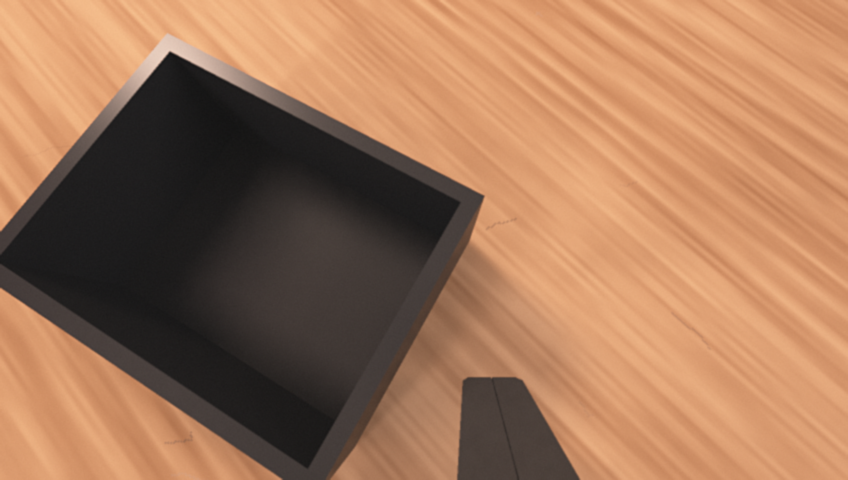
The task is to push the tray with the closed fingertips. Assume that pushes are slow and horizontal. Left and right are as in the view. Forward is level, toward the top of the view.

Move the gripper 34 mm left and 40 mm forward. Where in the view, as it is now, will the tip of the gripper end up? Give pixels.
[352, 220]

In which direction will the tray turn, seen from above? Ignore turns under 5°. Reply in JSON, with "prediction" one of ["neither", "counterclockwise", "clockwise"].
{"prediction": "counterclockwise"}

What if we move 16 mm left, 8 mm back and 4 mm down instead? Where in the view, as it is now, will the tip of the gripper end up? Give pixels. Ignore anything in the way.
[422, 417]

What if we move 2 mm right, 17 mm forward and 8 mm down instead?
[492, 310]

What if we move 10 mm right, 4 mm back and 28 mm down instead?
[511, 391]

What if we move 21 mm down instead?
[481, 377]

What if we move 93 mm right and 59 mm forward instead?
[834, 147]

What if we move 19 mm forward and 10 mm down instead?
[482, 304]

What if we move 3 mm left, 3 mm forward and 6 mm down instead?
[475, 369]

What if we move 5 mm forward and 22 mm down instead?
[480, 357]
